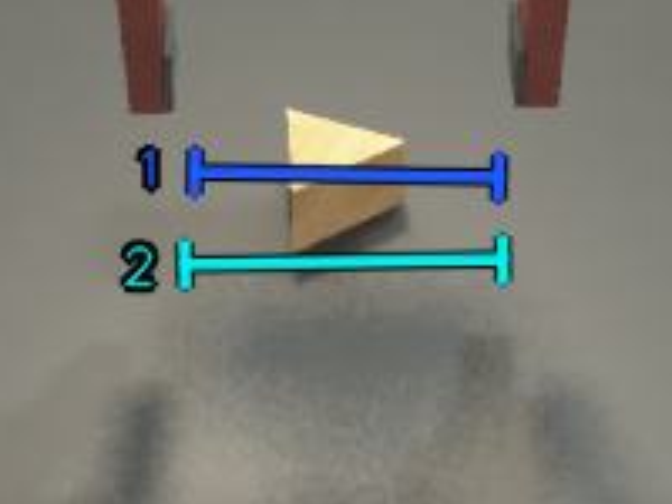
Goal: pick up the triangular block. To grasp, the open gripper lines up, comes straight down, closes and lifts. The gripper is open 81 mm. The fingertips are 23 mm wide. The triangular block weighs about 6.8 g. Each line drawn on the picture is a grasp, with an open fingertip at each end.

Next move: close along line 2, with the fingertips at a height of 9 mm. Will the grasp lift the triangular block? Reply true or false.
false
